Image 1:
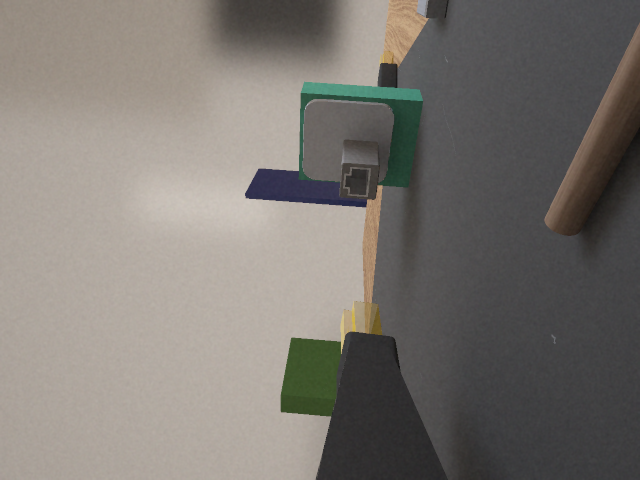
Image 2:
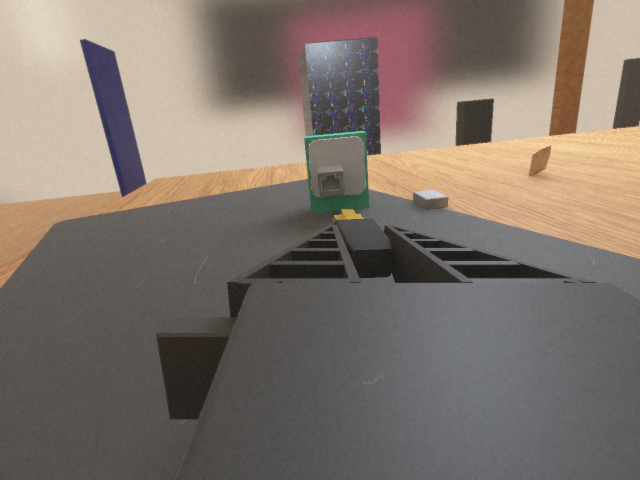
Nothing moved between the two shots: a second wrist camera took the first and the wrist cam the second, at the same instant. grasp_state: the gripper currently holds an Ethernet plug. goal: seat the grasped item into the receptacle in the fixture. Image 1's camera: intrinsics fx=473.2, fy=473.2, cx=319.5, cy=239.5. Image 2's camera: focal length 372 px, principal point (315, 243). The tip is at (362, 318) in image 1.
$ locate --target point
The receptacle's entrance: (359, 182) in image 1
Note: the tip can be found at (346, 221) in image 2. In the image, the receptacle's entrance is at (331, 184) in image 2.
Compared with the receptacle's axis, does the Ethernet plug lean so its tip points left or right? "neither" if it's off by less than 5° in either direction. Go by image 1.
neither
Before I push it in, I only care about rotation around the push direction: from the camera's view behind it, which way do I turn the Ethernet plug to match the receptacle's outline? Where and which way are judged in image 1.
Counterclockwise
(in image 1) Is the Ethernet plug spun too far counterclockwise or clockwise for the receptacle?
Clockwise
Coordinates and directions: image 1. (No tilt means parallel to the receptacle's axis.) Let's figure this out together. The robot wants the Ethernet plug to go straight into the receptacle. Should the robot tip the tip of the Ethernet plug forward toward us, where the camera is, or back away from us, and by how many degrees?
Forward toward us, 6 degrees.
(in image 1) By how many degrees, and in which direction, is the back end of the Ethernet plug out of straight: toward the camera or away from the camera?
6°, toward the camera
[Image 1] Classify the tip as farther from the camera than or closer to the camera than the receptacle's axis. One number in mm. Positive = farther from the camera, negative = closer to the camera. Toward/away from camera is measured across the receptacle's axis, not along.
-3.2
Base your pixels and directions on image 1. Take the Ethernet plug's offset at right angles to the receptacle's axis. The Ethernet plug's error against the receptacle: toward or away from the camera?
Toward
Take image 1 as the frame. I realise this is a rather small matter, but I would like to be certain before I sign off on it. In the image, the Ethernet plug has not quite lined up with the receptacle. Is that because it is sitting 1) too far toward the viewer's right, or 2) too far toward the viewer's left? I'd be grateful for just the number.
1
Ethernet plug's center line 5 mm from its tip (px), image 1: (362, 330)
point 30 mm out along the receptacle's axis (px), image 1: (358, 219)
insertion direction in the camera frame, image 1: [0.07, -0.57, 0.82]
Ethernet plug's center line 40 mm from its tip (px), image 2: (368, 258)
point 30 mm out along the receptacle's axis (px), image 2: (333, 193)
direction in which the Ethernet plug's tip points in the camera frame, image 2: [-0.10, -0.36, 0.93]
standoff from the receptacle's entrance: 85.4 mm
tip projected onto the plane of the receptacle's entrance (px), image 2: (336, 184)
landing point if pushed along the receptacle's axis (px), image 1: (361, 175)
